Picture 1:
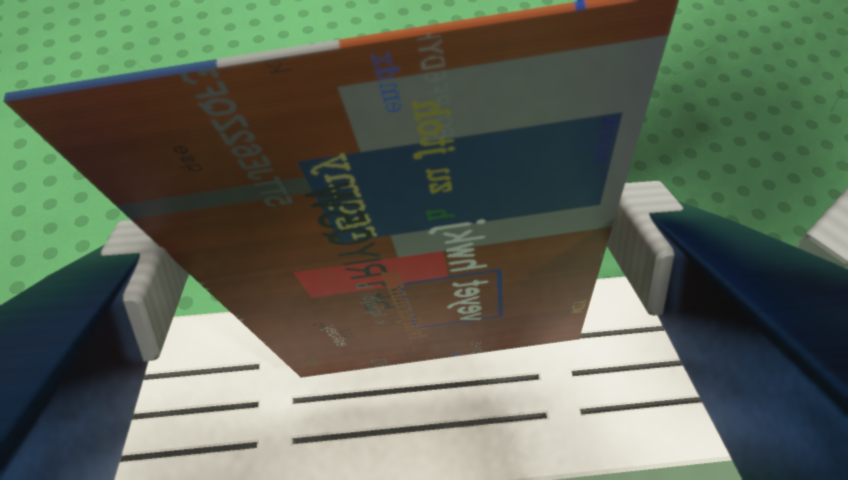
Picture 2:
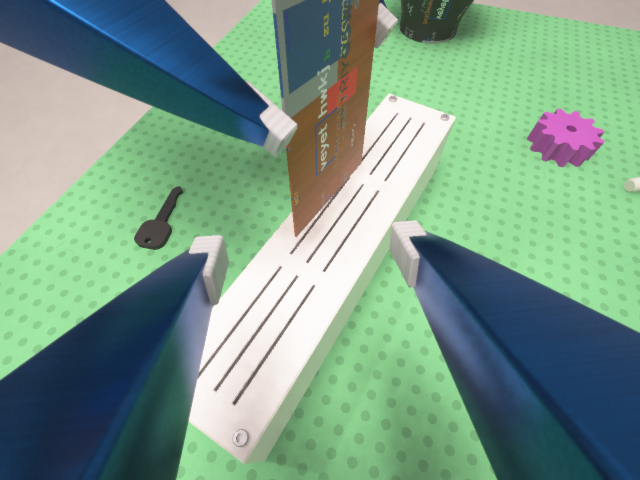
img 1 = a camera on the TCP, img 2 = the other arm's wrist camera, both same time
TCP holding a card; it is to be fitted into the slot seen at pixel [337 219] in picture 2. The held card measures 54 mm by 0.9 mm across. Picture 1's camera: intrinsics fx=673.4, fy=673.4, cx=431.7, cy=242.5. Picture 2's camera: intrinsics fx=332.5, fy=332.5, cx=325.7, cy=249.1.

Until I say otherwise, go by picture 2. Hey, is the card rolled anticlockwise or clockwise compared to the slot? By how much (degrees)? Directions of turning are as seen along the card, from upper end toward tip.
0 degrees
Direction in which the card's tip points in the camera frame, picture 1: [0.10, 0.44, 0.89]
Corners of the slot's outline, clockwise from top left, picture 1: (297, 397), (534, 373), (535, 379), (297, 402)
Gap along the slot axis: 20.7 mm
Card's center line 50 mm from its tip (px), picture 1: (400, 243)

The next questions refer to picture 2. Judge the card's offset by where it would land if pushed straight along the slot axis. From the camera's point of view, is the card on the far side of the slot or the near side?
The near side

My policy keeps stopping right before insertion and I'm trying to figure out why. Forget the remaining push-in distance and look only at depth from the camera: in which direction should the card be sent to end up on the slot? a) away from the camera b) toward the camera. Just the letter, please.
a
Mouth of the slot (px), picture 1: (417, 388)
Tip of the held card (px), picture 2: (331, 196)
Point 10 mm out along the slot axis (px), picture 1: (417, 372)
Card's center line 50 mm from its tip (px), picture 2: (335, 72)
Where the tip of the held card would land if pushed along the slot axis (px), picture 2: (330, 224)

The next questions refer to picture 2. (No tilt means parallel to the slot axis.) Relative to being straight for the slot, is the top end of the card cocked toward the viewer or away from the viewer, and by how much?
Away from the viewer, 8°
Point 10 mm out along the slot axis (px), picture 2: (338, 206)
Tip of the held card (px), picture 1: (438, 357)
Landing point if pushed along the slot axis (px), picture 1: (436, 391)
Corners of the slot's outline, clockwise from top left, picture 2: (361, 184), (363, 185), (309, 261), (306, 260)

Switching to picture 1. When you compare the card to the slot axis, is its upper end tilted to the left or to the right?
Left

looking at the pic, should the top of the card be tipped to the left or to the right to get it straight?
right

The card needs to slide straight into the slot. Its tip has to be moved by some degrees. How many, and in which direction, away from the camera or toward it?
5 degrees, toward the camera.

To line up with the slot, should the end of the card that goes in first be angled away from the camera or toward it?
toward
